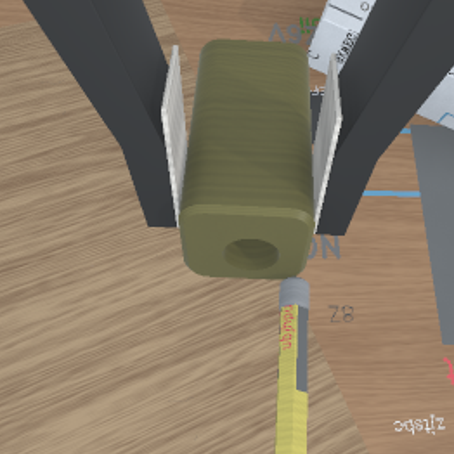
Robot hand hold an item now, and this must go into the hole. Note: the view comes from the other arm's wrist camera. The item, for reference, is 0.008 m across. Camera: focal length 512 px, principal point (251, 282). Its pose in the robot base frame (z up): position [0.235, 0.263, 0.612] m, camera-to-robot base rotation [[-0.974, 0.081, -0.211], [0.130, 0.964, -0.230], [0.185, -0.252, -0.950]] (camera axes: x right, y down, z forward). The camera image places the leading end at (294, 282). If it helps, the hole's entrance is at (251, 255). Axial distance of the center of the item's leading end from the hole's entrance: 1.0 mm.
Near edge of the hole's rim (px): (250, 238)
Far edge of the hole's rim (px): (252, 270)
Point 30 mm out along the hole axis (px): (246, 366)
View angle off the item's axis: 59°
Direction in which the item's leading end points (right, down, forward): [0.06, -0.86, 0.51]
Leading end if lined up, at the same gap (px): (251, 258)
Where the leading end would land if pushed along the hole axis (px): (294, 279)
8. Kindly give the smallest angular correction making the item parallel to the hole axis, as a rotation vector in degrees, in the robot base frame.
[0, 0, 2]
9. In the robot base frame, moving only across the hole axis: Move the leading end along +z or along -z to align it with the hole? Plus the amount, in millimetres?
+z, 8.4 mm
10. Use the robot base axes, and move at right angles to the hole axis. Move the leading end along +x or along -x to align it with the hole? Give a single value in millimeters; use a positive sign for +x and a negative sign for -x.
+13.1
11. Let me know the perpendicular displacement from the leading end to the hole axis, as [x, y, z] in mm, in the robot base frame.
[13.1, -5.2, 8.4]
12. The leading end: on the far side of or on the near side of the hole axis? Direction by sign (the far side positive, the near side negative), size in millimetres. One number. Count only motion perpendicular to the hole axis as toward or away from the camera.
+11.7
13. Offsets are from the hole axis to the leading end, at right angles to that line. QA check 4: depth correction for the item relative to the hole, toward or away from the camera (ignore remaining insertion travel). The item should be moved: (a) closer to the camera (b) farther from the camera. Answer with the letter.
a
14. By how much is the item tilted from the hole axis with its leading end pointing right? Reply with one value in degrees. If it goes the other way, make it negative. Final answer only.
+2
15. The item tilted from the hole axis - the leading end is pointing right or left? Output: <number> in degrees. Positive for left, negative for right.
-2
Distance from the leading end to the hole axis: 16.4 mm
